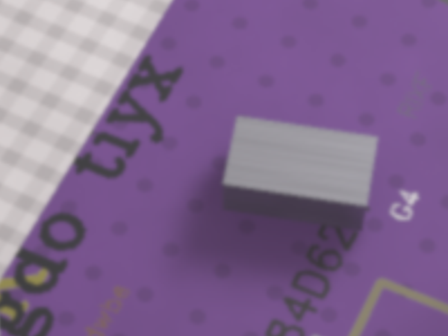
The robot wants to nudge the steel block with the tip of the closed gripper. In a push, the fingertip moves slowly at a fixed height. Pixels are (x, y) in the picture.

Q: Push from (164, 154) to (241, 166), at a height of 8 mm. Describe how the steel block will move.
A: It slides along with almost no turn.
